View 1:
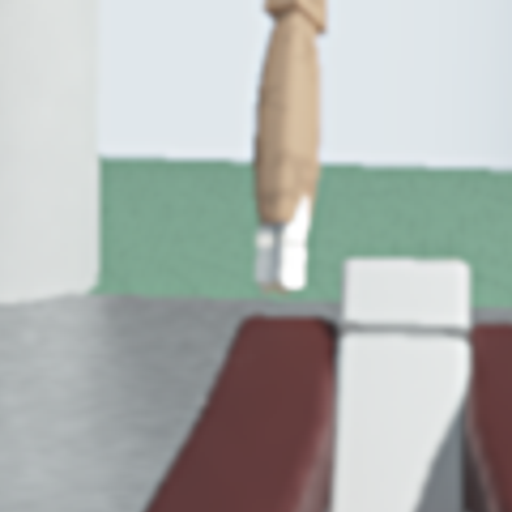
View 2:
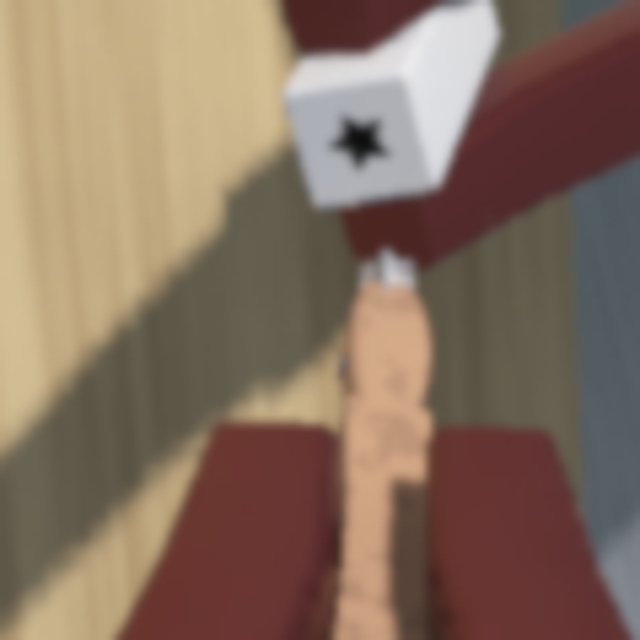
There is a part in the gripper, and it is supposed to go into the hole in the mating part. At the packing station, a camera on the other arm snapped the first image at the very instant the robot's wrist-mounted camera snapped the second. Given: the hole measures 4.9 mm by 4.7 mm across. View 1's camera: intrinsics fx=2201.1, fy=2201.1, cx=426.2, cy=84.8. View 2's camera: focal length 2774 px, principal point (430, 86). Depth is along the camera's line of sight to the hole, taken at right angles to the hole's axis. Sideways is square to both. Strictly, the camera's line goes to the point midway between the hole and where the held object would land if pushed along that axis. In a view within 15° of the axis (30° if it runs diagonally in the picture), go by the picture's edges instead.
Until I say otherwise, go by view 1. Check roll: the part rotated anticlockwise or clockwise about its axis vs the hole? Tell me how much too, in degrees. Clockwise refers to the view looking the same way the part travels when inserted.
Clockwise, 27 deg

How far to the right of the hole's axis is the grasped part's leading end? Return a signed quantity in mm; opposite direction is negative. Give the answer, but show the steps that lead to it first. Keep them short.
Tip at (276, 287), hole at (404, 295)
Gap along the axis ≈ 0.7 mm
Pushed straight in, it lands at (276, 293)
Its miss has a component of 128.0 px to the left
Scale that way ≈ 11.53 px/mm
Offset = 128.0 / 11.53 = 11.1 mm
Answer: -11.1

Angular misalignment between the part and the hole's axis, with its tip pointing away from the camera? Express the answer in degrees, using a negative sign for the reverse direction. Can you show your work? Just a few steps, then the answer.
Tip at (276, 287)
20 mm back along its center line: (290, 89)
If it were straight, that would be at (291, 112)
The difference has a component of 25.6 px nearer to the camera
At about 7.0 px/mm, that's 25.6 / 7.0 = 3.7 mm
Its back end leans asin(3.7 / 20) = 11° that way, so its tip points further from the camera
Answer: 11

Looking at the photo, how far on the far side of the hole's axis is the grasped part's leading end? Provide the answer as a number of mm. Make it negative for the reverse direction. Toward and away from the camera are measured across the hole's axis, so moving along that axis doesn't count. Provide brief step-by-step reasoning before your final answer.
View 1: tip at (276, 287), hole at (404, 295)
View 2: tip at (387, 269), hole at (359, 141)
Let g be the gap along the axis, d the offset away from view 1's camera, and s the offset to the right in view 1
s ≈ -11.1 mm
In view 1 it looks 0.3 mm out along the axis: 0.82 g - 0.58 d - 0.02 s = 0.3
In view 2 it looks 8.4 mm out along the axis: 0.45 g + 0.57 d - 0.68 s = 8.4
Solving: g = 0.7 mm, d = 0.9 mm
Answer: 0.9
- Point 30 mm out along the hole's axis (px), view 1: (413, 38)
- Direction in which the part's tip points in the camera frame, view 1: [-0.03, 0.86, -0.50]
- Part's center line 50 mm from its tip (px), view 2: (378, 593)
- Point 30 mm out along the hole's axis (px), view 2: (275, 317)
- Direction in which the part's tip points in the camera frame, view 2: [0.00, -0.35, 0.94]
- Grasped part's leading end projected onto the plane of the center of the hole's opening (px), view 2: (388, 266)
